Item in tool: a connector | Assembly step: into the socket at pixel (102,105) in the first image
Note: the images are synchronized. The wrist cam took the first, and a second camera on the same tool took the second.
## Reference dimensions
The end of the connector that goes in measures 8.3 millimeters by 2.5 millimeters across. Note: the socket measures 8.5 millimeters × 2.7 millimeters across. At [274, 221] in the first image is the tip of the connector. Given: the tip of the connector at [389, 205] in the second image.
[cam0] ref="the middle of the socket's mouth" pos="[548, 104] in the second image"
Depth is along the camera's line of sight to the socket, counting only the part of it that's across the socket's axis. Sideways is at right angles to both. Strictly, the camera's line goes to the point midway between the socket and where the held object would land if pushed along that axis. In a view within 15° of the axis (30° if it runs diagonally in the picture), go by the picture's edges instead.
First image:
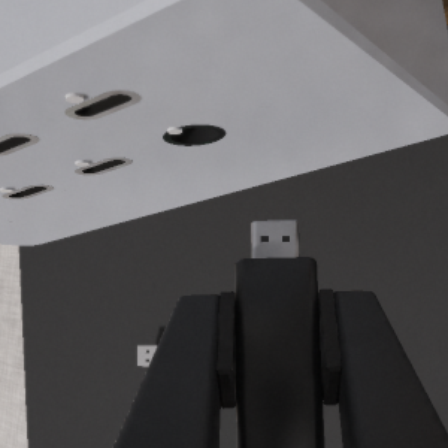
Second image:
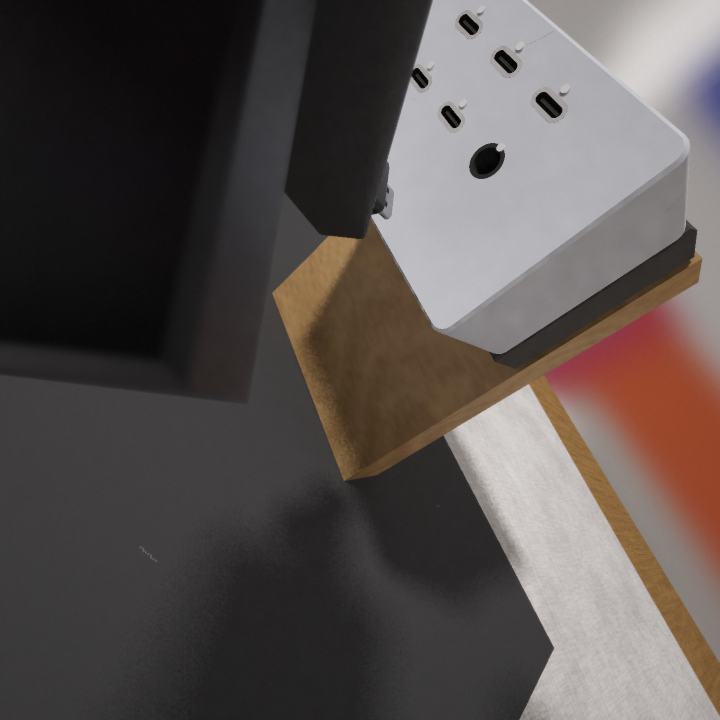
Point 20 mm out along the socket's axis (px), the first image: [112, 271]
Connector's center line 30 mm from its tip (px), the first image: [279, 401]
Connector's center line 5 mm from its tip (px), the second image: [379, 194]
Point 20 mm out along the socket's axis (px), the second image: [523, 40]
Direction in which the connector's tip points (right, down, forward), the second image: [0.53, 0.22, 0.82]
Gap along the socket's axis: 9.7 mm
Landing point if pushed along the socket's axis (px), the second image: [408, 220]
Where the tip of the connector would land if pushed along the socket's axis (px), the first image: [268, 168]
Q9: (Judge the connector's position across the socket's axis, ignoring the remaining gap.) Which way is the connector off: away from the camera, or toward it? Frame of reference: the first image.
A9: away
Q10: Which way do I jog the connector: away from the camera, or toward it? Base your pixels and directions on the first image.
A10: toward
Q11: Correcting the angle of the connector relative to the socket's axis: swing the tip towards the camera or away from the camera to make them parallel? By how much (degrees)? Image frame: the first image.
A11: Towards, 3.2 deg
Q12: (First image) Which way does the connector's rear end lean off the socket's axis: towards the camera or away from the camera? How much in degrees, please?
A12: Towards, 3.2 deg
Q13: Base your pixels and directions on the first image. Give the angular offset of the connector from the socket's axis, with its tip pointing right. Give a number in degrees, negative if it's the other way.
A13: 5.3
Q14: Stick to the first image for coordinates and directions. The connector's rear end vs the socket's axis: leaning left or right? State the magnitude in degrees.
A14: Left, 5.3 deg
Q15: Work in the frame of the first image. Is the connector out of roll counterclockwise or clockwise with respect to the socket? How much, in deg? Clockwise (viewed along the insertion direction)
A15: Clockwise, 33.4 deg
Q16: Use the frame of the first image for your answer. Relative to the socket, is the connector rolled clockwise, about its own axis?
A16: Yes
